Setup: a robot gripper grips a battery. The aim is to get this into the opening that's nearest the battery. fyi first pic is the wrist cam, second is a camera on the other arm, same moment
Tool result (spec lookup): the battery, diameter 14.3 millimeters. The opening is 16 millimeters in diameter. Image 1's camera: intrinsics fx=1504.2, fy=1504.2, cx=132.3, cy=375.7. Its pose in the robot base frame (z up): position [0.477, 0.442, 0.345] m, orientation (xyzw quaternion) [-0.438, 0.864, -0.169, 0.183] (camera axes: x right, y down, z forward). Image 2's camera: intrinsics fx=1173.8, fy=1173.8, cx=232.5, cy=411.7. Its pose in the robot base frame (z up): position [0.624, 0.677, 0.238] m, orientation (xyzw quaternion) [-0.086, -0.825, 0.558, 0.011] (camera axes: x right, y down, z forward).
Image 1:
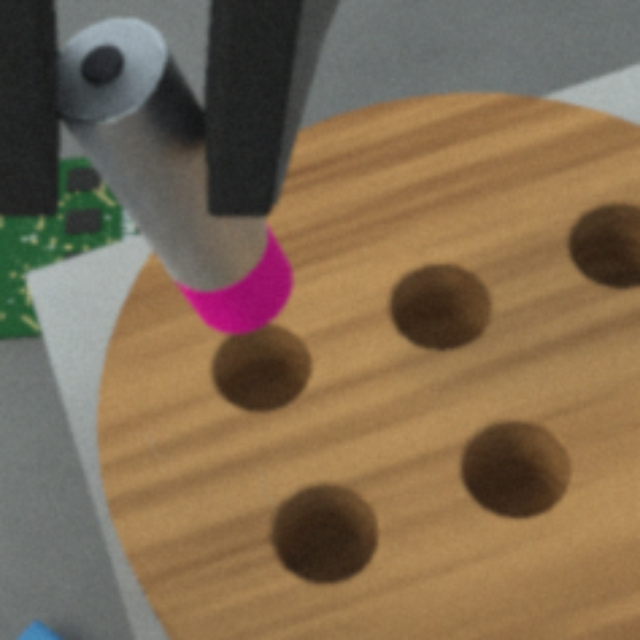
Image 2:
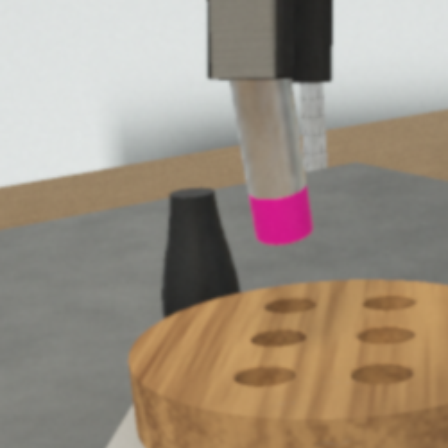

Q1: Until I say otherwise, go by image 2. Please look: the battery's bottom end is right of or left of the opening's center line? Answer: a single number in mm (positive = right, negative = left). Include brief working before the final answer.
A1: Tip at [284, 233], opening at [265, 374]
Gap along the axis ≈ 37.9 mm
Pushed straight in, it lands at [293, 376]
Its miss has a component of 28.3 px right
Scale that way ≈ 3.84 px/mm
Offset = 28.3 / 3.84 = 7.4 mm
Final answer: +7.4
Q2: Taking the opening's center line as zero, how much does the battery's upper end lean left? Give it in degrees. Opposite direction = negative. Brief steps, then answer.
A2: Tip at [284, 233]
30 mm back along its center line: [266, 116]
If it were straight, that would be at [277, 109]
The difference has a component of 11.5 px left
At about 4.24 px/mm, that's 11.5 / 4.24 = 2.7 mm
Its upper end leans asin(2.7 / 30) = 5° that way, so its tip points right
Final answer: +5
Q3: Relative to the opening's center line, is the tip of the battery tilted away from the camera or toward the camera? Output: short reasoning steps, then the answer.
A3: If it were straight, the battery would be seen about 76° from end-on
It's seen about 66° from end-on
Its upper end leans 76 - 66 = 10° toward the camera, so its tip points away from the camera
Final answer: away
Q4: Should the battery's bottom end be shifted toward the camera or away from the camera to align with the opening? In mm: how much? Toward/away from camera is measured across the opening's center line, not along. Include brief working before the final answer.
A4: Image 2: tip at [284, 233], opening at [265, 374]
Image 1: tip at [243, 288], opening at [261, 365]
Let g be the gap along the axis, d the offset away from image 2's camera, and s the offset to the right in image 2
s ≈ 7.4 mm
In image 2 it looks 34.6 mm out along the axis: 0.94 g + 0.35 d = 34.6
In image 1 it looks -0.3 mm across the axis (right is positive): 0.96 d + 0.28 s = -0.3
Solving: g = 37.7 mm, d = -2.5 mm
Final answer: 2.5 mm away
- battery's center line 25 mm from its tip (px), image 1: [181, 191]
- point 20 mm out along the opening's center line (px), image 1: [249, 304]
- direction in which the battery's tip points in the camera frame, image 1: [0.36, 0.43, 0.82]
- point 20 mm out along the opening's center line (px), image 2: [259, 301]
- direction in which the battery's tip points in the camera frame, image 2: [0.17, 0.83, 0.53]
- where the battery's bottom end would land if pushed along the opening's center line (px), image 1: [268, 408]
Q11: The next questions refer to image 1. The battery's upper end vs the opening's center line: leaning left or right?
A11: left
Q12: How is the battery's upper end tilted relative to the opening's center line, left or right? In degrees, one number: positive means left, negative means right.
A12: +12
